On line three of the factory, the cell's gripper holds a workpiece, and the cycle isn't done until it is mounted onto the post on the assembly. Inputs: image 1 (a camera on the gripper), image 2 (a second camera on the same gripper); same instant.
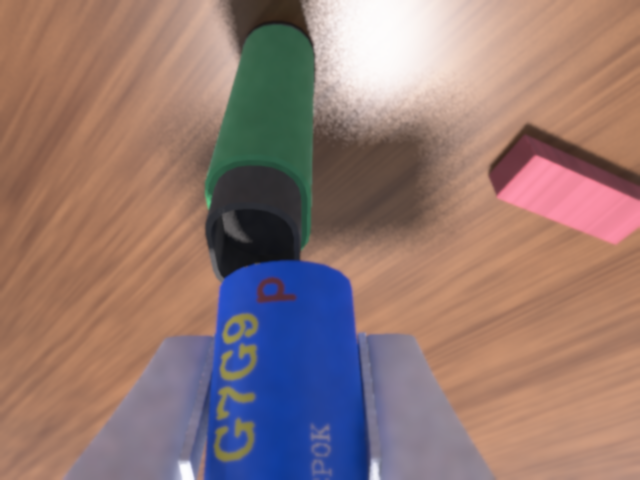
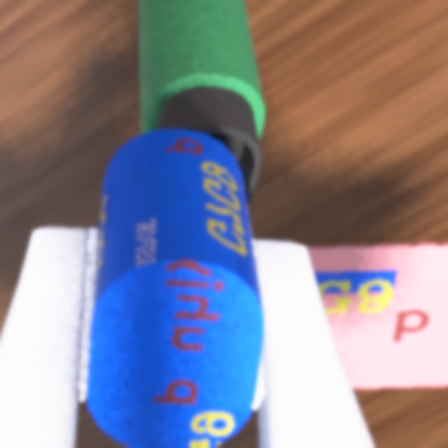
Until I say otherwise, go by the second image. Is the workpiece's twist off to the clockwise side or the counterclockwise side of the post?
counterclockwise
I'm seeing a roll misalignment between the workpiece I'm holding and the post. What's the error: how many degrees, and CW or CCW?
3° CCW
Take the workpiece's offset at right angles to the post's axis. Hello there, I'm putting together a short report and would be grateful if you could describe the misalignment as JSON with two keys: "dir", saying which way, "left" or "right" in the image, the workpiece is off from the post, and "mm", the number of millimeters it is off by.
{"dir": "left", "mm": 5.1}
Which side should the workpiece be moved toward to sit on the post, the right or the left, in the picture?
right
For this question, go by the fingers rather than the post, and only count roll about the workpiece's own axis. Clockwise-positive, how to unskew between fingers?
+2°
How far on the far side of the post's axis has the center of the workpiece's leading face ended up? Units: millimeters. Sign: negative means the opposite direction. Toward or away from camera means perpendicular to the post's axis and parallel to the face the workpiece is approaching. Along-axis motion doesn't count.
-3.0
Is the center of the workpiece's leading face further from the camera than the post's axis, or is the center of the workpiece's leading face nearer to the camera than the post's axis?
nearer
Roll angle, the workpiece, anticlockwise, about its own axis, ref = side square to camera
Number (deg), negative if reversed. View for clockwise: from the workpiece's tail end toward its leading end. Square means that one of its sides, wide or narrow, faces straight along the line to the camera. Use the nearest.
-6
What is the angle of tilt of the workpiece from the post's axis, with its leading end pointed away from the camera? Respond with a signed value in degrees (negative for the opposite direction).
12
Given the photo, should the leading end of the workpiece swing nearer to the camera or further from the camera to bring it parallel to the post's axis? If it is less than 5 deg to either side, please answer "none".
nearer
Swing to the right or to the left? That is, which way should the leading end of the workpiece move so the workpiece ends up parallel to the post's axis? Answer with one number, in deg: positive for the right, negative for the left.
0
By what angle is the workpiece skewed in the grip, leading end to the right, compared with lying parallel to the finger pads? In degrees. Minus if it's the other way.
2
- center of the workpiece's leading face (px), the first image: (289, 302)
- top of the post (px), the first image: (254, 253)
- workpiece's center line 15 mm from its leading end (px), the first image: (289, 411)
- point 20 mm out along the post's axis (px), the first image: (237, 374)
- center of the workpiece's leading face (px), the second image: (170, 212)
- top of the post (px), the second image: (206, 182)
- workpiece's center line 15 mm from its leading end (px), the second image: (172, 289)
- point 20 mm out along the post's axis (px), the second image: (218, 303)
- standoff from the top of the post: 7.8 mm
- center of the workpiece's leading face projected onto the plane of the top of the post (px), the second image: (168, 169)
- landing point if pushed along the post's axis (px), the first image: (291, 262)
